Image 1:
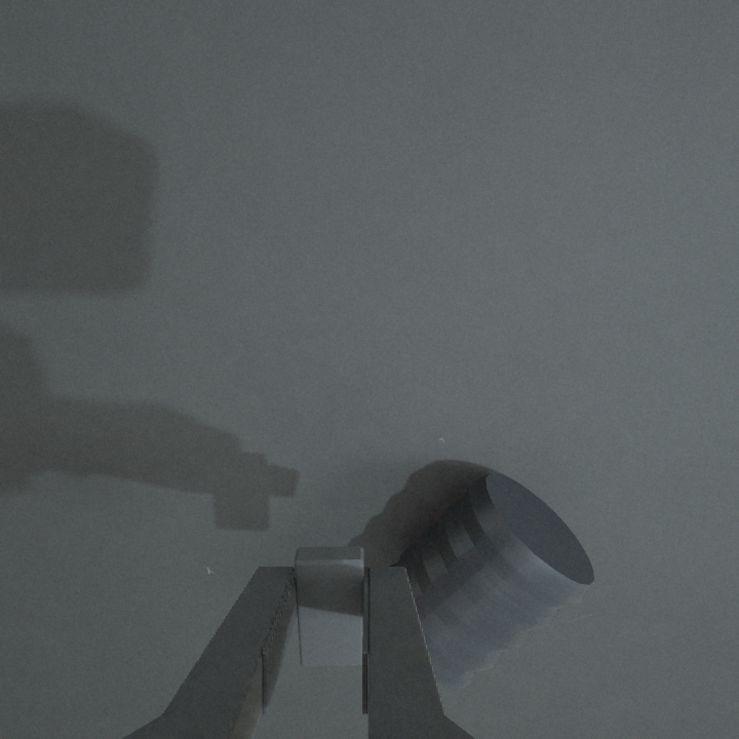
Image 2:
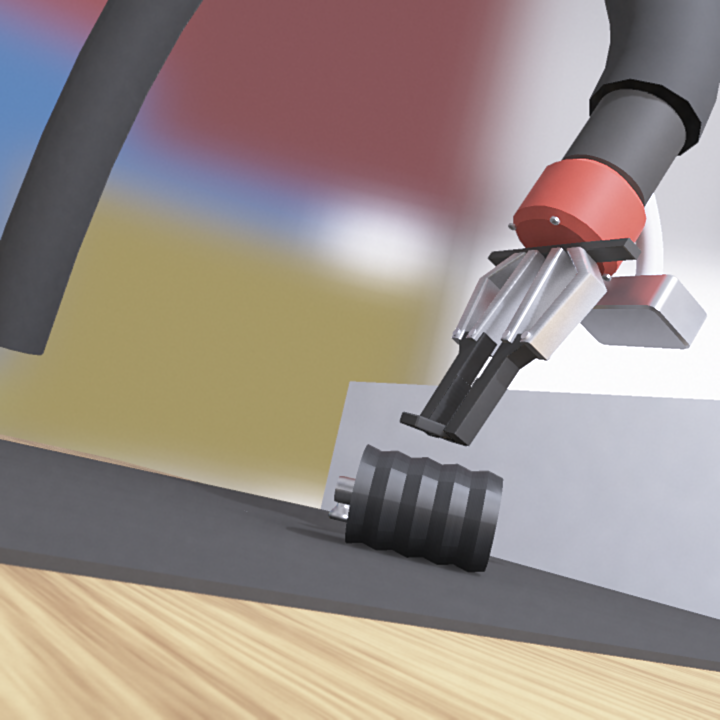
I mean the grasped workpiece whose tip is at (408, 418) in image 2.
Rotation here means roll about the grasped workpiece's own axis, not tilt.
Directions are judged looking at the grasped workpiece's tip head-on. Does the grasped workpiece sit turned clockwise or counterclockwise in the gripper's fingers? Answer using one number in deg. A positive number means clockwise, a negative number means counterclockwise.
1

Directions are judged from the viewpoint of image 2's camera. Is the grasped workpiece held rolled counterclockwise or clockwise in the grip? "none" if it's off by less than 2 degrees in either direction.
none
